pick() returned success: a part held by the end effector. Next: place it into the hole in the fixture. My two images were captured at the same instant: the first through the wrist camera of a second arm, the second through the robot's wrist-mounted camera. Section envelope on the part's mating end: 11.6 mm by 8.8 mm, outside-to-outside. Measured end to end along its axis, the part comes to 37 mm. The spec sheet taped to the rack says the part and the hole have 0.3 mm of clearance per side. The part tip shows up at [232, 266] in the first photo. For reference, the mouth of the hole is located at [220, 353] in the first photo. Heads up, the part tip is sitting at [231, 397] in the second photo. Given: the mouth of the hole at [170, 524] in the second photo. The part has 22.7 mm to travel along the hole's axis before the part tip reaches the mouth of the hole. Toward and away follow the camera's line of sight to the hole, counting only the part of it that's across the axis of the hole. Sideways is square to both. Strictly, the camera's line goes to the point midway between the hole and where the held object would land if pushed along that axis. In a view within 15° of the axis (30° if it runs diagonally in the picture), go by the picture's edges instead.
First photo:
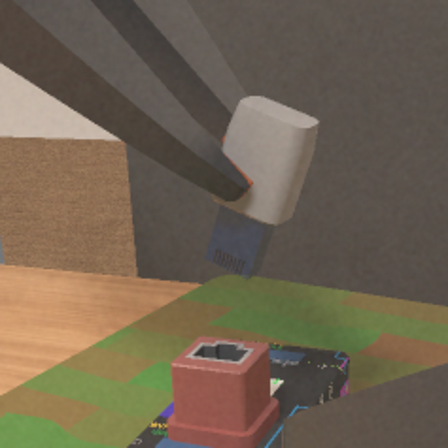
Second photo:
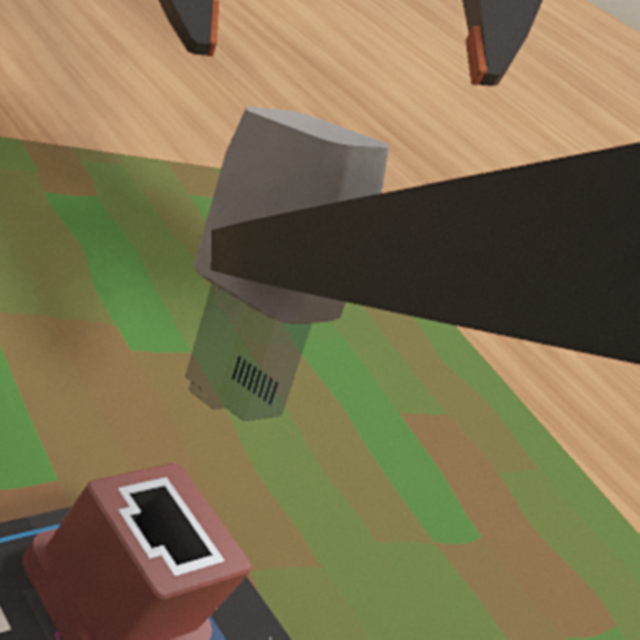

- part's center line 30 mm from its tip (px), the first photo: [269, 143]
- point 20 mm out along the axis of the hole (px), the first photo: [216, 275]
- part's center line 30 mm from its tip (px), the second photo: [297, 181]
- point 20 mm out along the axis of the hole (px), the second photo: [240, 434]
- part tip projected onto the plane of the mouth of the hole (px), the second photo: [154, 500]
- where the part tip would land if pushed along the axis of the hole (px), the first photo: [235, 355]
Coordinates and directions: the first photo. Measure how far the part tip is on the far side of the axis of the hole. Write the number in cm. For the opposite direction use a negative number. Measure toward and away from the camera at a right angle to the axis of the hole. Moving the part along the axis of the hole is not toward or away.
-0.16
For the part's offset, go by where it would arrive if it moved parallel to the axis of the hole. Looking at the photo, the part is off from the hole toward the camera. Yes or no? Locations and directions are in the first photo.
Yes
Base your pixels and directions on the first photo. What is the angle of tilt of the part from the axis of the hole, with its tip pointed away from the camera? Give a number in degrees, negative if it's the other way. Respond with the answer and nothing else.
+8
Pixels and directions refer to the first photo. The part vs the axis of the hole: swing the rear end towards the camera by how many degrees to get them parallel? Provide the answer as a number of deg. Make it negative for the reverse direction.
-8
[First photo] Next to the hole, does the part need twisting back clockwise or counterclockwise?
counterclockwise
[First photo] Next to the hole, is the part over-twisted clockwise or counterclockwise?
clockwise
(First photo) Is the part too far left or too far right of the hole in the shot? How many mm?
Right, 3.8 mm
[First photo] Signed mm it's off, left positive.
-3.8 mm
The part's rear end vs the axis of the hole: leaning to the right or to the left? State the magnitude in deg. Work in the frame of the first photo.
right, 18°
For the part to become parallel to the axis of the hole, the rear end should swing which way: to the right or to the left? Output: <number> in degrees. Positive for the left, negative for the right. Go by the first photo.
+18
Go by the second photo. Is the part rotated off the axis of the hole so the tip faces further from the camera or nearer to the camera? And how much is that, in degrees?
nearer, 9°
